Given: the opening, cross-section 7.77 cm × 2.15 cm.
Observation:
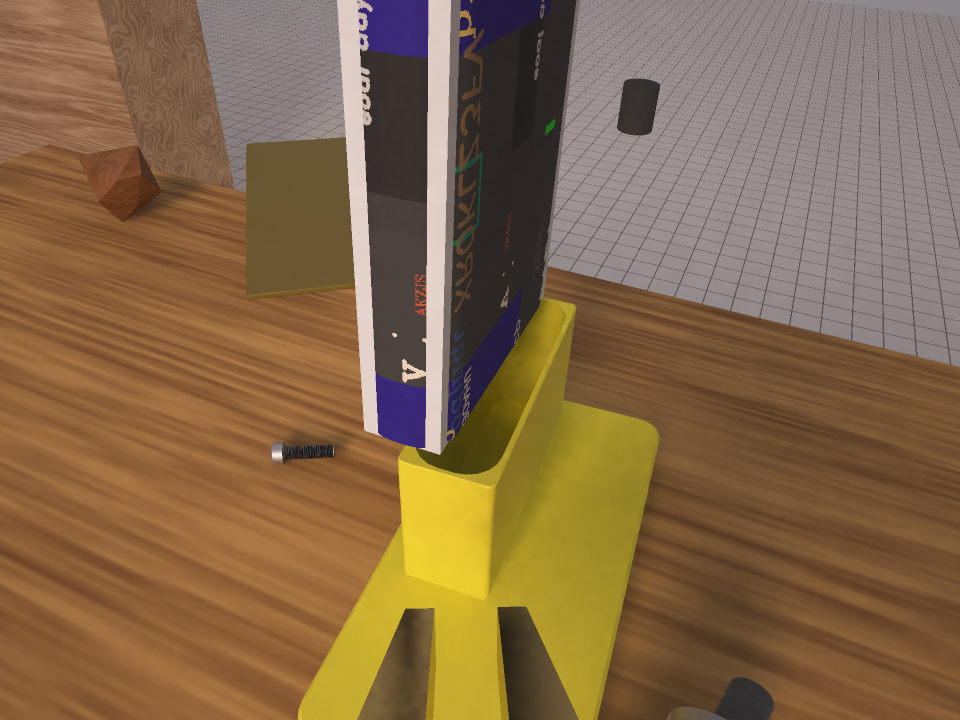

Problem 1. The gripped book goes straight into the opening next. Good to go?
No. Swing the gripped book's upper end 2 degrees toward the camera, pivoting on its bottom. Roll it 2 degrees counterclockwise, as seen from its upper end. Shift the gripped book 9.0 mm right and 1.9 mm away from the camera. Then slide it straight in.
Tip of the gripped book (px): (466, 354)
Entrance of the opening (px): (499, 371)
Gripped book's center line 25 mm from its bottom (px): (470, 270)
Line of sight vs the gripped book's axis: 55 degrees
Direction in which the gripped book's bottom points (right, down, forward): [-0.05, 0.80, 0.60]
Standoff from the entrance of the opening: 6.8 mm
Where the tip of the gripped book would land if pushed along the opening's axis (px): (465, 374)
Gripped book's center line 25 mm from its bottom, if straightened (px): (467, 272)
